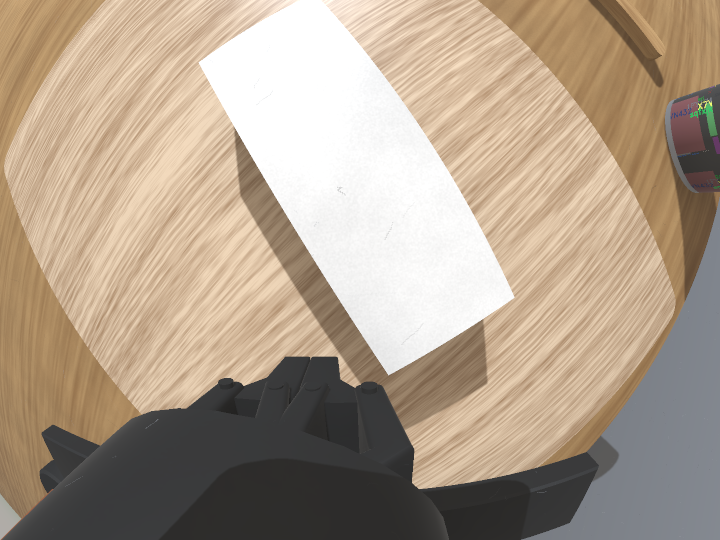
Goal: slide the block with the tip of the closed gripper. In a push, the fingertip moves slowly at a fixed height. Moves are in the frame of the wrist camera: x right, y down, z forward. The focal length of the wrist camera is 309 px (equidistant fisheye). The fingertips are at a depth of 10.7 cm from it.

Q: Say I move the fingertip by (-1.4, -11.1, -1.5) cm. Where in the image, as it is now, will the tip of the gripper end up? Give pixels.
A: (273, 73)

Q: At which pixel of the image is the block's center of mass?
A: (350, 170)

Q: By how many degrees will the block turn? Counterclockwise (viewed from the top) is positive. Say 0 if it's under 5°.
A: -14
